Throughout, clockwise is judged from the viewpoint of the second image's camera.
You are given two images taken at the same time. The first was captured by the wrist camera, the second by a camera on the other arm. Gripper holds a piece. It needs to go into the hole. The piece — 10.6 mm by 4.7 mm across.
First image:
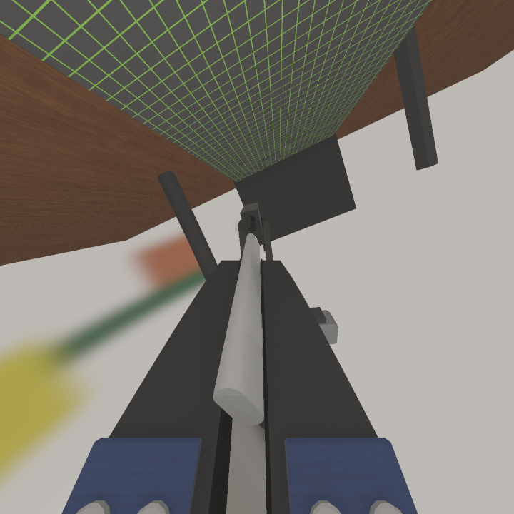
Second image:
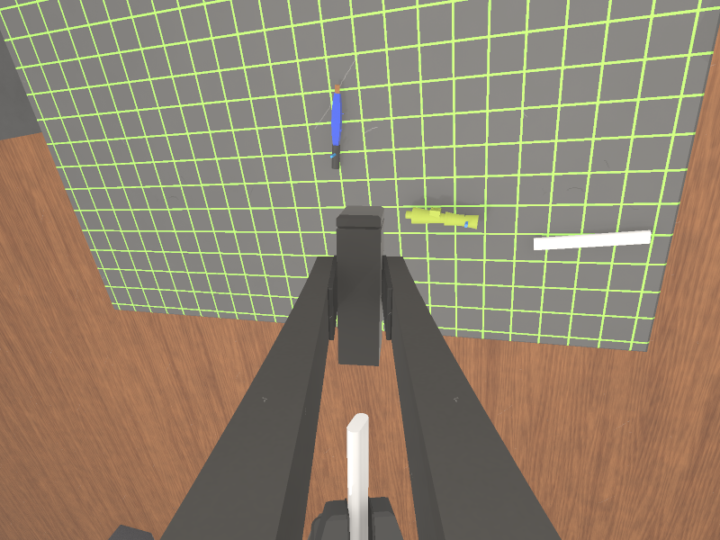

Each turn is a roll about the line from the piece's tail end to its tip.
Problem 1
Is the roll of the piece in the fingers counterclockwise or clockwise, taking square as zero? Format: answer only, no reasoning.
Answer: clockwise
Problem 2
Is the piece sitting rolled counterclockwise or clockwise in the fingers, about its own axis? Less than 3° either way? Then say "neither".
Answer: clockwise
